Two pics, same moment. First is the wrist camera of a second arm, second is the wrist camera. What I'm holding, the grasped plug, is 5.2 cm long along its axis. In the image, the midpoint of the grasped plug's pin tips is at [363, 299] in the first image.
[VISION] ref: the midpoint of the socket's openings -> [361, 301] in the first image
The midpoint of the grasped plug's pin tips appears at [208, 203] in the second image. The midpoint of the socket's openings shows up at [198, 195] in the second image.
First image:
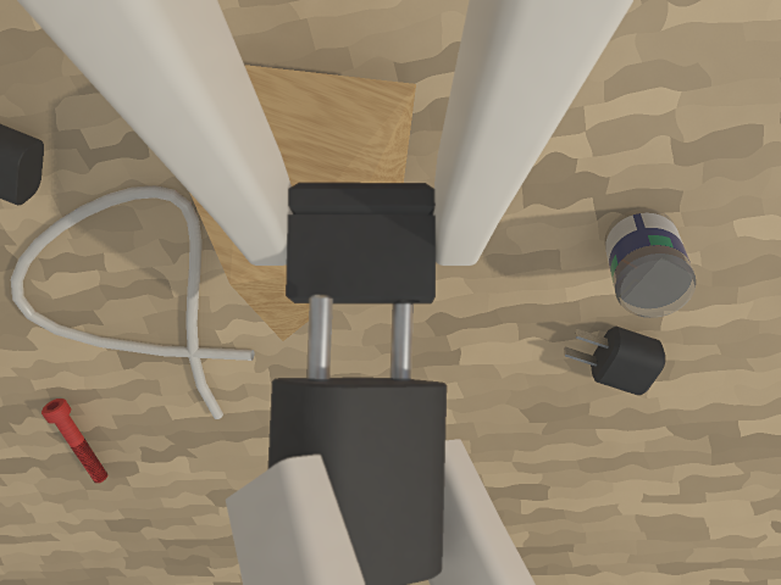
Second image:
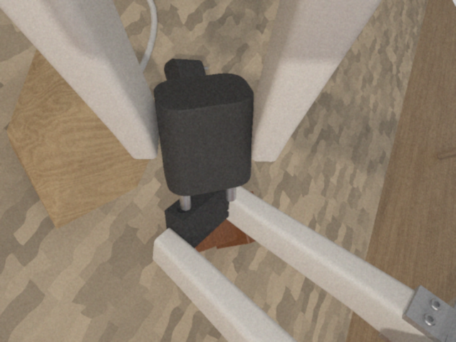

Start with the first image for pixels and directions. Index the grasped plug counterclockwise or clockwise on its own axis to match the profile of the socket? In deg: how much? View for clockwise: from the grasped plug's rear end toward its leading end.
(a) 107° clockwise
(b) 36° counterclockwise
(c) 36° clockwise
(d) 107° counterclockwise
b

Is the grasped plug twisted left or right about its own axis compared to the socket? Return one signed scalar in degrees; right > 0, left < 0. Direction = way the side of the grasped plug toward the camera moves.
36

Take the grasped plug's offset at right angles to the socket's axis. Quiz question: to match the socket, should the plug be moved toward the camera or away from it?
Away from it

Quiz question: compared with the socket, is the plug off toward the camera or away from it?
Toward it

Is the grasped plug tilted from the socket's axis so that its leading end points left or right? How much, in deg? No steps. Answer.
Right, 2°

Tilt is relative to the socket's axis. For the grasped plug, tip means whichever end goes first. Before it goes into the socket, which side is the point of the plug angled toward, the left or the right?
It's angled toward the right.

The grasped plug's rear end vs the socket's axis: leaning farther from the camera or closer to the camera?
Farther

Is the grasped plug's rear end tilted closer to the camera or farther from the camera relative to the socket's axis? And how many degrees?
Farther, 3°

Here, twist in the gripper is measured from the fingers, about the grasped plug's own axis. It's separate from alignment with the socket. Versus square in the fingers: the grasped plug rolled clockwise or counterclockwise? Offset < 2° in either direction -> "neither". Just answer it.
Counterclockwise

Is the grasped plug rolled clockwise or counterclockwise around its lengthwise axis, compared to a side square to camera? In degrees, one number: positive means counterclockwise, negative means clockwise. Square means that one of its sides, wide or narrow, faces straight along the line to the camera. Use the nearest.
-33

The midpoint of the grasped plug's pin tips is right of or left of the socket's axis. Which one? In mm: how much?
Right, 0.4 mm
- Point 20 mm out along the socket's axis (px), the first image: [361, 400]
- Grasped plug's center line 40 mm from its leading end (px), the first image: [356, 508]
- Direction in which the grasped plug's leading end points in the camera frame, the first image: [0.03, -1.00, 0.08]
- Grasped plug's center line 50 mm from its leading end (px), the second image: [203, 95]
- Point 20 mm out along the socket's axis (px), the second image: [196, 159]
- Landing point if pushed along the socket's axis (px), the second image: [208, 203]
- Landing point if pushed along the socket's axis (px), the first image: [363, 297]

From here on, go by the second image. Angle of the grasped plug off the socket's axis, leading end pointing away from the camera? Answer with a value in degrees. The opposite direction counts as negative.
-3

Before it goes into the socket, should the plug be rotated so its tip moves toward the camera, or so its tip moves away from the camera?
It should be rotated so its tip moves away from the camera.
